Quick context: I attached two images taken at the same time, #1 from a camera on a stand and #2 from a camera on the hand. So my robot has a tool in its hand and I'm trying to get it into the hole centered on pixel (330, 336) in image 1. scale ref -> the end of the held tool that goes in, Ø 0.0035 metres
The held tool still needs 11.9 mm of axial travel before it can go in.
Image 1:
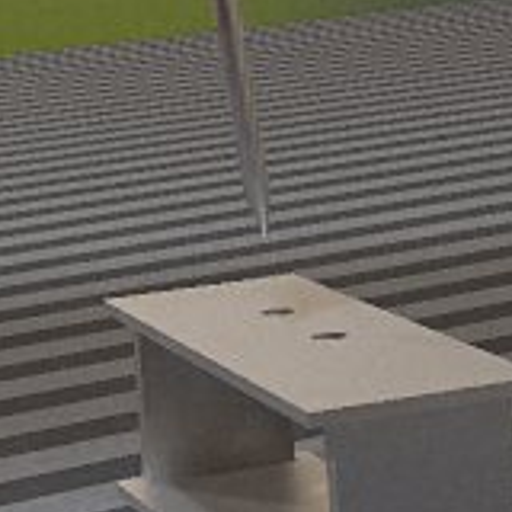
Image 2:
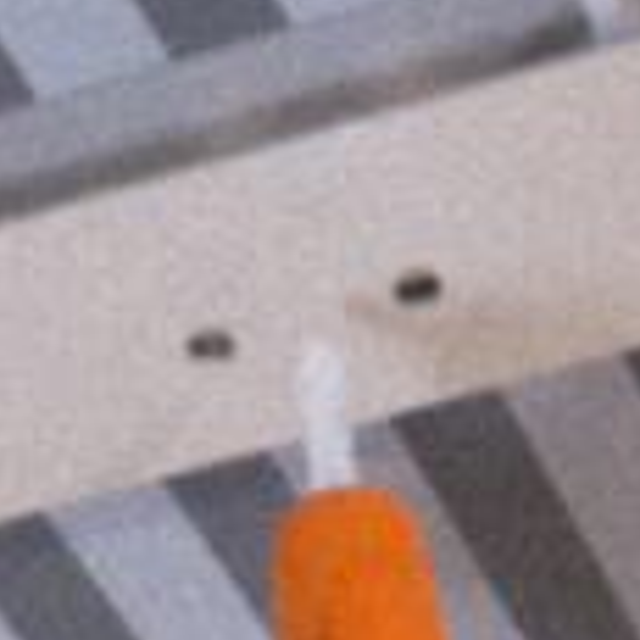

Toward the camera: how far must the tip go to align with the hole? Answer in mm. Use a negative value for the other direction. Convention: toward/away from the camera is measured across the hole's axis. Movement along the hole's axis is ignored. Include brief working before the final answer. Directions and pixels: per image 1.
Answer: Image 1: tip at (265, 236), hole at (330, 336)
Image 2: tip at (312, 341), hole at (210, 347)
Let g be the gap along the axis, d the offset away from image 1's camera, and s the offset to the right in image 1
s ≈ -7.5 mm
In image 1 it looks 13.5 mm out along the axis: 0.98 g + 0.19 d = 13.5
In image 2 it looks 8.8 mm across the axis (right is positive): 1.0 d + 0.05 s = 8.8
Solving: g = 12.0 mm, d = 9.2 mm
Answer: 9.2
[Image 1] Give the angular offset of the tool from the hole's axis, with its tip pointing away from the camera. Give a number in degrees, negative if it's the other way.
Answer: -3
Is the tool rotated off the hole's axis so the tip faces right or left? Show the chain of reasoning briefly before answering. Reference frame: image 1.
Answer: Tip at (265, 236)
20 mm back along its center line: (239, 85)
If it were straight, that would be at (254, 84)
The difference has a component of 15.5 px left
At about 7.57 px/mm, that's 15.5 / 7.57 = 2.0 mm
Its back end leans asin(2.0 / 20) = 6° that way, so its tip points right
Answer: Right
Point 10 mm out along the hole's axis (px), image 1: (324, 258)
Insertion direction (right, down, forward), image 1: [0.07, 1.00, -0.02]
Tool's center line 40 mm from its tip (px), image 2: (347, 559)
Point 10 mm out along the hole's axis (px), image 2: (207, 401)
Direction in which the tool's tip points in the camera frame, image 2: [-0.09, -0.50, 0.86]
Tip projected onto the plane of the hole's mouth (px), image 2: (311, 278)
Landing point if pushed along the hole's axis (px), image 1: (271, 326)
